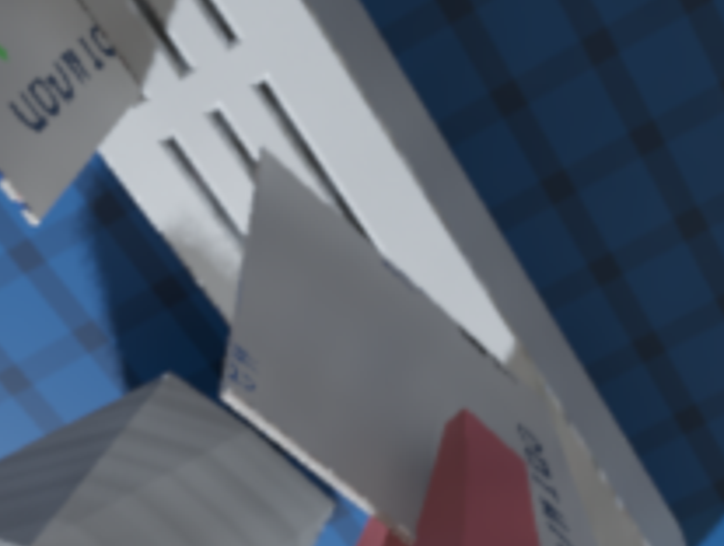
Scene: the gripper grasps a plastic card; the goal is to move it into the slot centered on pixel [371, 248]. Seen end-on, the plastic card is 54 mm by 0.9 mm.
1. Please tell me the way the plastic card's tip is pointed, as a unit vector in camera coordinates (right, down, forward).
[-0.17, -0.47, 0.87]

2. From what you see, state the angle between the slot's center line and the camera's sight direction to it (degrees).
21°

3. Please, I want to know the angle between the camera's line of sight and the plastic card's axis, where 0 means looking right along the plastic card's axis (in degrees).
18°

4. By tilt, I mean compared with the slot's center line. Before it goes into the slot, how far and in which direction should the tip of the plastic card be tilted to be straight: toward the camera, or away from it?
4° toward the camera

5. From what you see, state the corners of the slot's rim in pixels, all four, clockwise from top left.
(259, 90), (268, 84), (470, 388), (461, 393)

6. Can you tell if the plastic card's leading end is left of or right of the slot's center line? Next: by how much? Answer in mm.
Right, 6.3 mm

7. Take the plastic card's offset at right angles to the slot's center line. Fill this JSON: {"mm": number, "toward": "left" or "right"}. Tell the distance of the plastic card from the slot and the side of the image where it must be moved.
{"mm": 6.3, "toward": "left"}

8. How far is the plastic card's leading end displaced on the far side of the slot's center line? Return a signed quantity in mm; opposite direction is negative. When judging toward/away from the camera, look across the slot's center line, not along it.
0.4

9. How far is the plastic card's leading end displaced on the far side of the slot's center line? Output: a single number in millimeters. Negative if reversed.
0.4

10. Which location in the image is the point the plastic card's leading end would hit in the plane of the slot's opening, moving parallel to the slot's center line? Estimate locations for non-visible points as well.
(413, 259)

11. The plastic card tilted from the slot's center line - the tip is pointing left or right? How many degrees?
Left, 5°

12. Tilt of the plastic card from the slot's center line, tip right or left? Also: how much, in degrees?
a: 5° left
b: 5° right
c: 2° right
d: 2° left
a

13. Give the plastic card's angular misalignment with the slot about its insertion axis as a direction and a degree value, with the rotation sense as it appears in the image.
anticlockwise 14 deg

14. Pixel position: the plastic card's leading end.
(410, 282)
